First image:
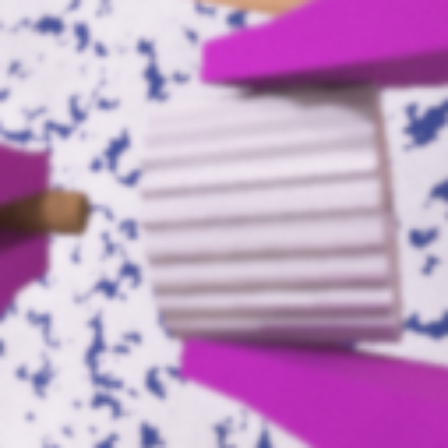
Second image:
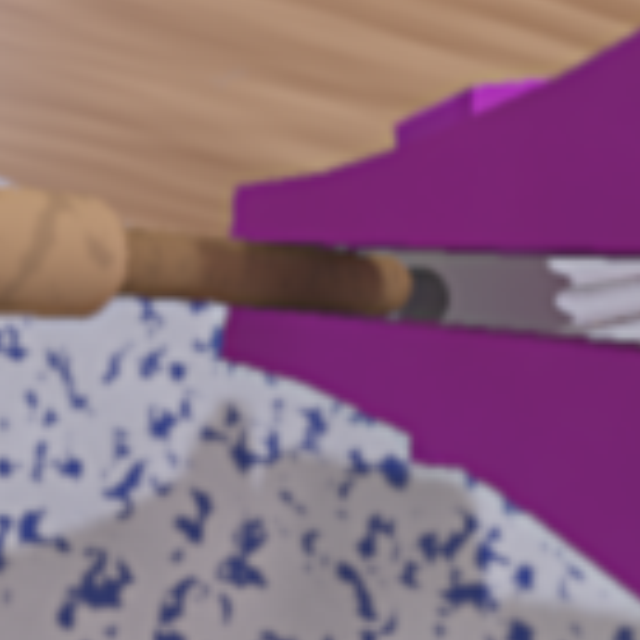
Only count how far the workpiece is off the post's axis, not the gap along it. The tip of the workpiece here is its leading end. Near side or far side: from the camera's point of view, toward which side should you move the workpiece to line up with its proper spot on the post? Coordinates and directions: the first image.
Near side

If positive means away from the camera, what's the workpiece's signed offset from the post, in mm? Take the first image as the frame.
+2 mm

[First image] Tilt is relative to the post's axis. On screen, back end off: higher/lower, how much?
Higher, 8°

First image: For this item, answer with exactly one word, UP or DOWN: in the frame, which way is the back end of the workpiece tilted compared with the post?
UP

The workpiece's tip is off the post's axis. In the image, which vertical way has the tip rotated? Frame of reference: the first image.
Down
